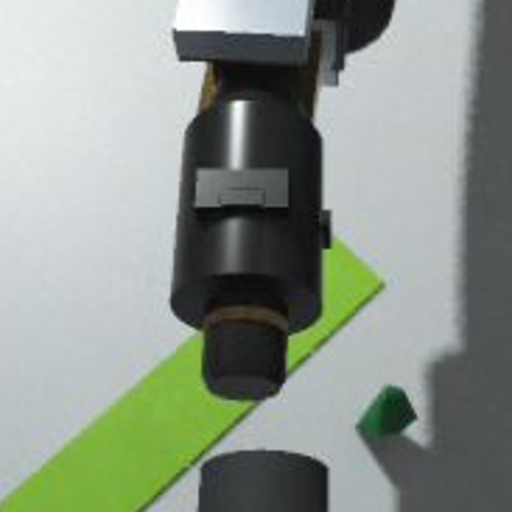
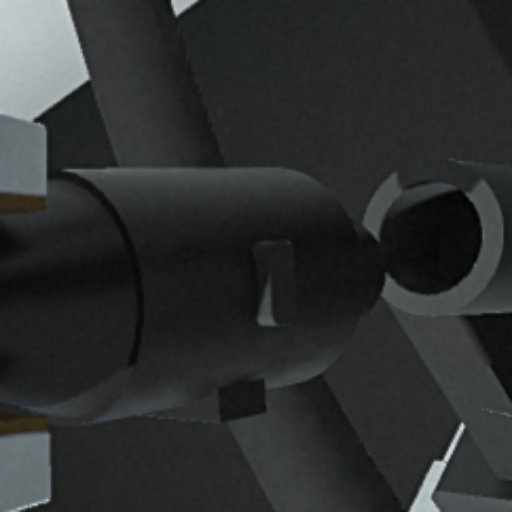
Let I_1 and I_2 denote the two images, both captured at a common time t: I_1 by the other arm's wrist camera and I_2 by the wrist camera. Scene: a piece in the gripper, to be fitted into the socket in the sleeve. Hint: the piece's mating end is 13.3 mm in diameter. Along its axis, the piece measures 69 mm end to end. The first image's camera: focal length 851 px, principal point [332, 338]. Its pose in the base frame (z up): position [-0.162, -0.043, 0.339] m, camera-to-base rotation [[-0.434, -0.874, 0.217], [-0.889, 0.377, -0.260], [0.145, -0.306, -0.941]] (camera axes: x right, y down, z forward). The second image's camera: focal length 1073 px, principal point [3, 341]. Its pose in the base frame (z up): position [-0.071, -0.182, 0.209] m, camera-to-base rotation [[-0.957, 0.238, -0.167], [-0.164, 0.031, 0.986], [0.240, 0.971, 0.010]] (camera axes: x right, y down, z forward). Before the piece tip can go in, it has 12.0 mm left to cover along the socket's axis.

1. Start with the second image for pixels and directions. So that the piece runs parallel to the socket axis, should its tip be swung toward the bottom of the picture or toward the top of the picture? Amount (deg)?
Down, 3.4°
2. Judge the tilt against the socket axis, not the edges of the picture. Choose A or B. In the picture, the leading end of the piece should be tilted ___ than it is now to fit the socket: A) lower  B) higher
A
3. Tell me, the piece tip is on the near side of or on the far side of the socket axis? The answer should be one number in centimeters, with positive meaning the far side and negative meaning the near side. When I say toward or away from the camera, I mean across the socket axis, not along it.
0.32
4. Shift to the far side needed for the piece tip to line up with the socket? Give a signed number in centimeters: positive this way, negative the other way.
-0.32
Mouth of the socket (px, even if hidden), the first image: [265, 471]
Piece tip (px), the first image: [243, 388]
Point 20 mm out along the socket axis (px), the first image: [269, 353]
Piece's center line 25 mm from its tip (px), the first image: [249, 247]
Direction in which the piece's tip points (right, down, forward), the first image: [0.00, 0.91, -0.40]
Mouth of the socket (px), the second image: [428, 237]
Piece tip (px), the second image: [345, 270]
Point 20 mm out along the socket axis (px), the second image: [327, 235]
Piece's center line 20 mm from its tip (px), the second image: [233, 281]
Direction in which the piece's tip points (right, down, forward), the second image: [0.80, -0.10, 0.59]
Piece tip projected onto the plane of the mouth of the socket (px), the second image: [403, 269]
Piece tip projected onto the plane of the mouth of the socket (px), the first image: [239, 463]
